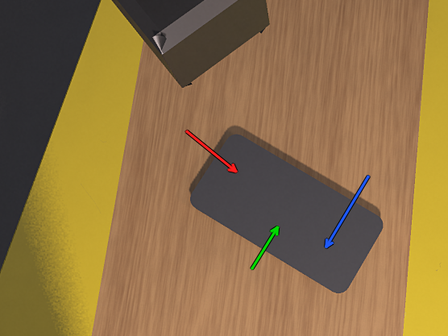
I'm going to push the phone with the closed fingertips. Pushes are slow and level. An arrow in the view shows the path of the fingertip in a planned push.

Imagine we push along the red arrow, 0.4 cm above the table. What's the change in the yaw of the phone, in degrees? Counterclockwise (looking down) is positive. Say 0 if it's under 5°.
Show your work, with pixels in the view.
The push goes from (186, 131) to (235, 171).
In the view, it goes mostly right.
The center of mass is at (286, 212).
The push's line passes through the center of mass.
Pushing right, through the center of mass, slides it with almost no turn.
Answer: 0
